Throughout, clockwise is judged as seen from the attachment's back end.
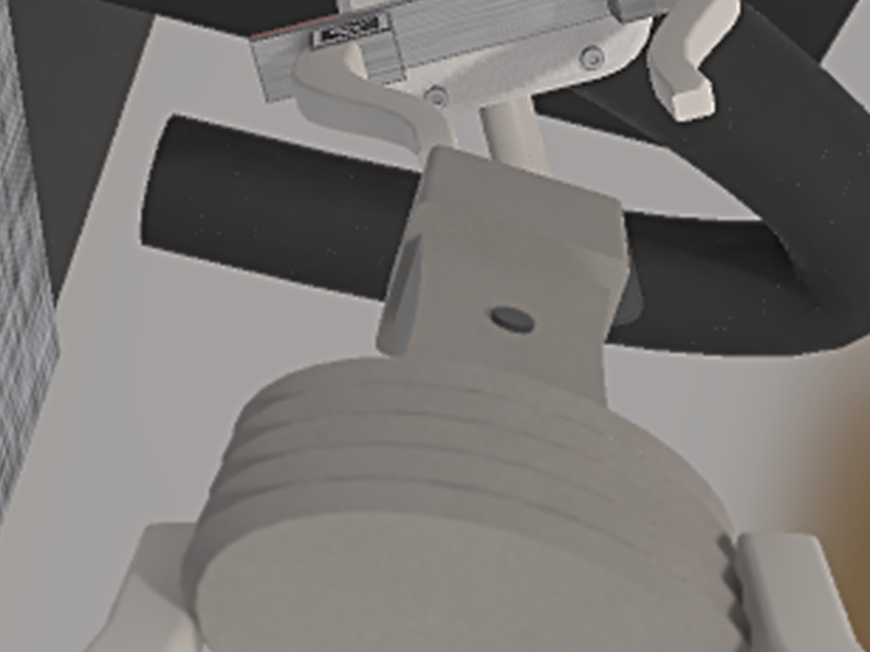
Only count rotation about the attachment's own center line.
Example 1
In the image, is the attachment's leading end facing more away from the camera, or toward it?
Away
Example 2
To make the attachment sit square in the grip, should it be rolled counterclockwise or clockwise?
Counterclockwise
